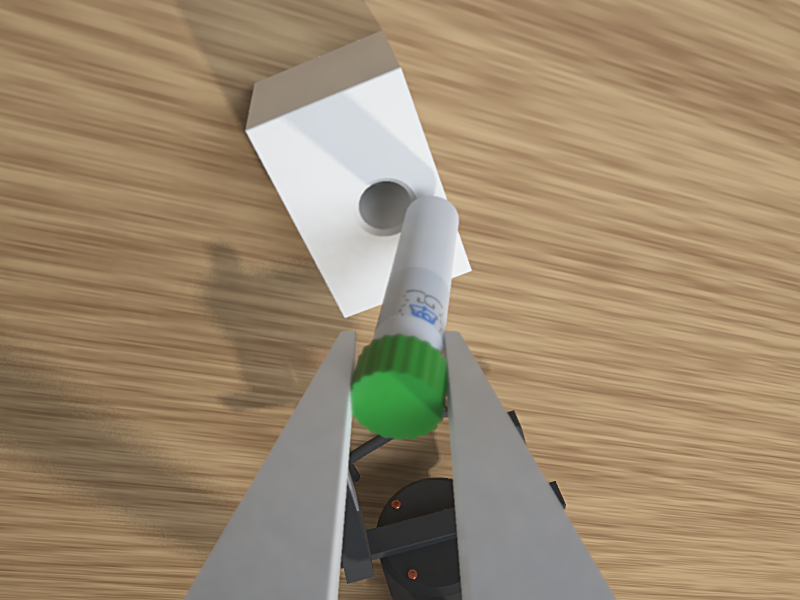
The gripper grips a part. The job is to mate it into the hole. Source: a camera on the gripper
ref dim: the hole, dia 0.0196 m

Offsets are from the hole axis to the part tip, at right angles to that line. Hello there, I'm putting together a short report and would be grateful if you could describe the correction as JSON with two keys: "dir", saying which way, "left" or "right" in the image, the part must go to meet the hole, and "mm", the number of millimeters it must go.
{"dir": "left", "mm": 14.9}

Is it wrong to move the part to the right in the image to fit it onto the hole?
Yes

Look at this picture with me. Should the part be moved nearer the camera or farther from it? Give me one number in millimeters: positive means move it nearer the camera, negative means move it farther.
+4.8 mm

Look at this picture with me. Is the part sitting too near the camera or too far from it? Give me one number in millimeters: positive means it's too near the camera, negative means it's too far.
-4.8 mm

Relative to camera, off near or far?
Far

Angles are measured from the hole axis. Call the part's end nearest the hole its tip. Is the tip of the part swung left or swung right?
It's swung right.

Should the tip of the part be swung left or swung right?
It should be swung left.

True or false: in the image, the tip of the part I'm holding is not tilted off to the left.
True
